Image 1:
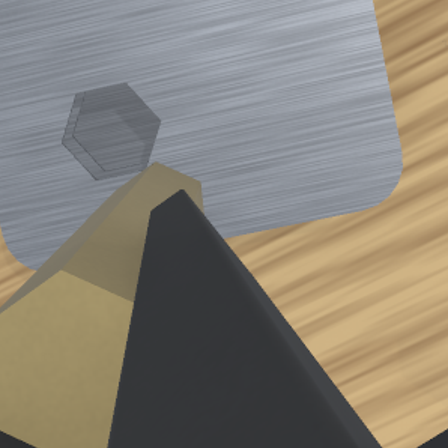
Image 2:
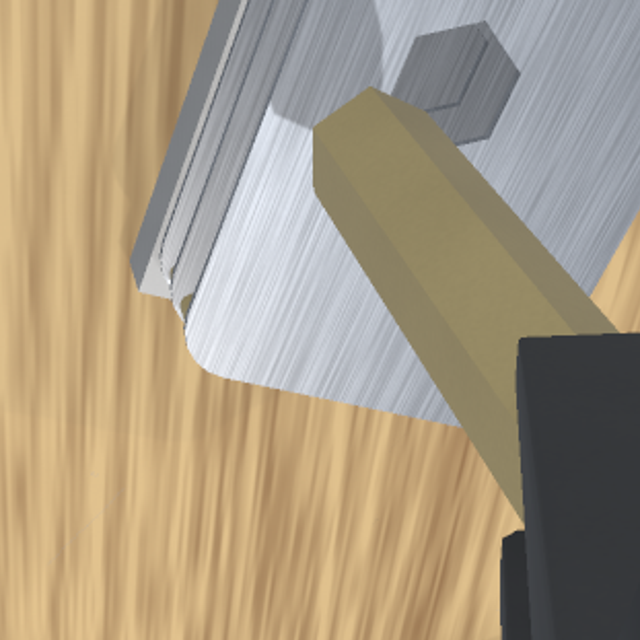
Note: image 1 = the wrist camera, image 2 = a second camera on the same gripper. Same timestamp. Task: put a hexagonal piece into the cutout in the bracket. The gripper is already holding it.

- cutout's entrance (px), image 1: (111, 131)
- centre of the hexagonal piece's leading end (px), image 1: (160, 210)
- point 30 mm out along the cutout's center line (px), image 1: (91, 147)
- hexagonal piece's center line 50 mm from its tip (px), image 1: (135, 256)
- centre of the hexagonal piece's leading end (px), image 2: (369, 151)
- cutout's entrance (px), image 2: (453, 89)
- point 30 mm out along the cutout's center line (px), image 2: (523, 166)
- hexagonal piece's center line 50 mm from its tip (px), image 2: (497, 323)
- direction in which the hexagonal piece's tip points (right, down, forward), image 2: [-0.26, -0.62, 0.74]
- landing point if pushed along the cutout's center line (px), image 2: (340, 110)
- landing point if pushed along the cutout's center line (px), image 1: (166, 197)
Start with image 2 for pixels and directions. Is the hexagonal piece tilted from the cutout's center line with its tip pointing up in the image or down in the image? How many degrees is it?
up, 1 deg
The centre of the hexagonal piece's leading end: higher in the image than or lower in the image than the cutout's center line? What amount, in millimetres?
lower, 1.8 mm
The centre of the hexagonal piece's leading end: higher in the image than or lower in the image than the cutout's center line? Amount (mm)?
lower, 1.8 mm
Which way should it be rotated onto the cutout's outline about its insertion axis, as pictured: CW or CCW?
CW
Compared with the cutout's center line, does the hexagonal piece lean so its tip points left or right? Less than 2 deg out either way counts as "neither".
neither
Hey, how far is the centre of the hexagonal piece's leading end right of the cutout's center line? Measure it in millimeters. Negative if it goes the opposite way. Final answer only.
-18.9
